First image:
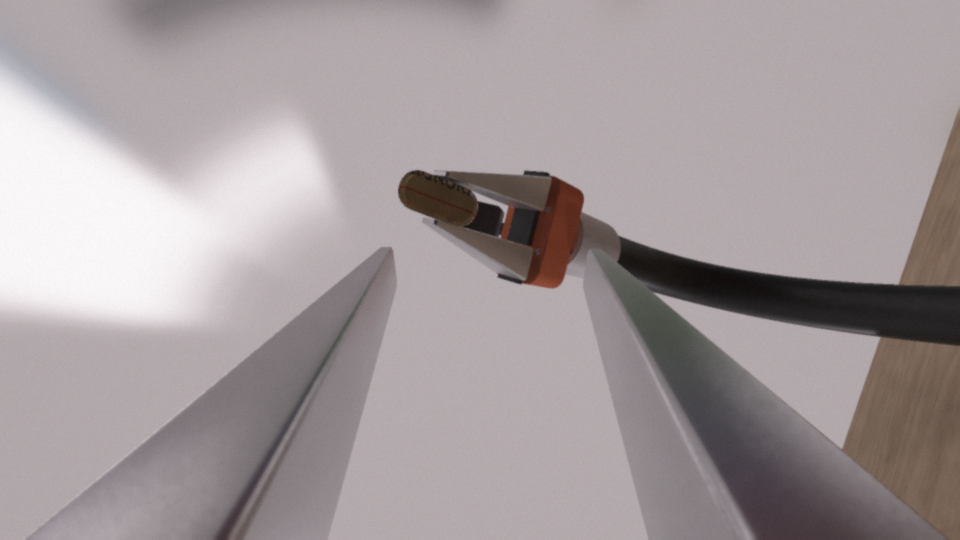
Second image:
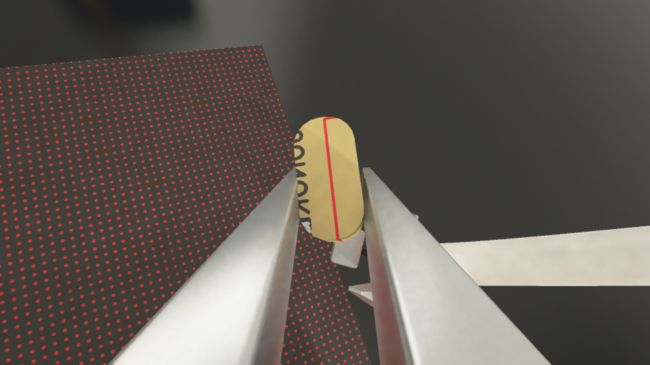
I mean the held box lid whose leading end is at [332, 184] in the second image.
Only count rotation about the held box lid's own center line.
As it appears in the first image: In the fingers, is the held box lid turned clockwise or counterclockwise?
clockwise
